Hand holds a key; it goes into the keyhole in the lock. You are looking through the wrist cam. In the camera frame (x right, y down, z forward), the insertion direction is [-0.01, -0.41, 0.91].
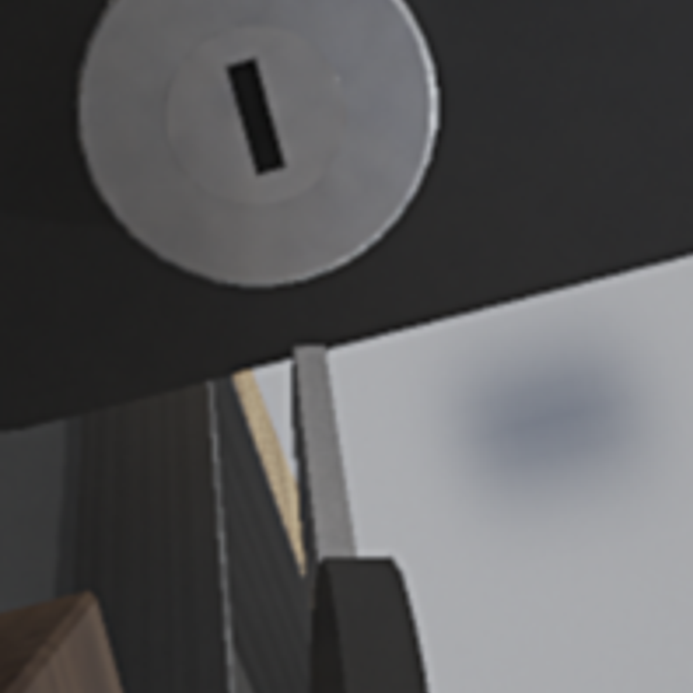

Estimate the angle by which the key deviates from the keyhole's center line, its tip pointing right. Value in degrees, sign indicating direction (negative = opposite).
-1
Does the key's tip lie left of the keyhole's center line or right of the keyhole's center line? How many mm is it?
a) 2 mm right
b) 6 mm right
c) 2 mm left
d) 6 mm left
a
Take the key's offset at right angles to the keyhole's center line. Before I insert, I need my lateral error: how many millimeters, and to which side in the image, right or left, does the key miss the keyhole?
2 mm, right
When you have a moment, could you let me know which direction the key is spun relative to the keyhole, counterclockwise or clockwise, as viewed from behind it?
Clockwise
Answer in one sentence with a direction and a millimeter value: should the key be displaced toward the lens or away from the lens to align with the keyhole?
It should be displaced 11 mm toward the lens.
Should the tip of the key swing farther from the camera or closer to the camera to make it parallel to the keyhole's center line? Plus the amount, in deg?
7° farther
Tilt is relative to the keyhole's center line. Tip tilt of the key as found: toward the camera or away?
As found, the tip is tilted 7° toward the camera.
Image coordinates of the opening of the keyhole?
(256, 117)
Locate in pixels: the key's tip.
(305, 382)
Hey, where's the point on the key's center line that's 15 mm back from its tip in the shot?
(322, 521)
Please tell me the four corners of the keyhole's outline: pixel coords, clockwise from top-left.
(224, 65), (256, 56), (286, 167), (256, 176)
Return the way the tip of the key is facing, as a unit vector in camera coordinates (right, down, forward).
[-0.03, -0.51, 0.86]
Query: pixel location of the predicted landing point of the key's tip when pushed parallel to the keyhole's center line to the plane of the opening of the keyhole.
(291, 241)
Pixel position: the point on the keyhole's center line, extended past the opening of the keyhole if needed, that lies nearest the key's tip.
(260, 227)
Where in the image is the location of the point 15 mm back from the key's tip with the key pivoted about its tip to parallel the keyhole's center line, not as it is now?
(316, 495)
